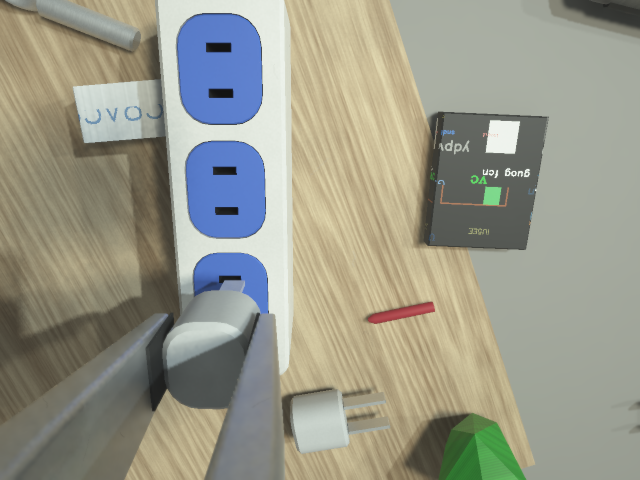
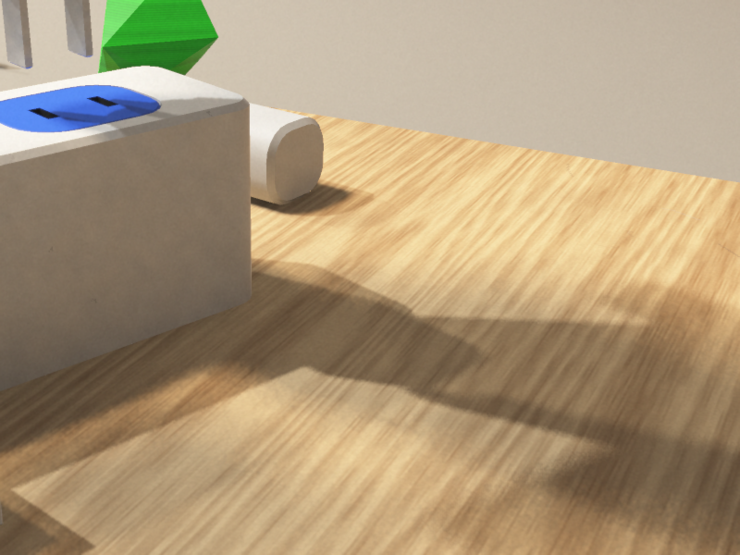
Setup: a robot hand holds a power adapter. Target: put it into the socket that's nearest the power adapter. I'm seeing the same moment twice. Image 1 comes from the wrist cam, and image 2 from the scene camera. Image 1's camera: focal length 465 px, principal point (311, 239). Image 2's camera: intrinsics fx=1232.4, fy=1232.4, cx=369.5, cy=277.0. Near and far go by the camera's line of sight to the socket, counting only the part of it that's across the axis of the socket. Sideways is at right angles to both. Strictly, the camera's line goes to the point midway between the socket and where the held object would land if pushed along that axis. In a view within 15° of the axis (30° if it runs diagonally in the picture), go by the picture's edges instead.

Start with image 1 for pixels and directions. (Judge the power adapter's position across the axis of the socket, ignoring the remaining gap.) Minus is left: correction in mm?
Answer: -2.0 mm
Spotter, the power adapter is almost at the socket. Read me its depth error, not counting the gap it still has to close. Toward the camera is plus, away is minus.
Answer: +3.3 mm
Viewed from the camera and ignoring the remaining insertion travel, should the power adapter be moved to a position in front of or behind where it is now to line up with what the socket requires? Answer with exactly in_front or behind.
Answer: behind
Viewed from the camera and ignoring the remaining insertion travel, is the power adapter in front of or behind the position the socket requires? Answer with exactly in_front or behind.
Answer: in_front
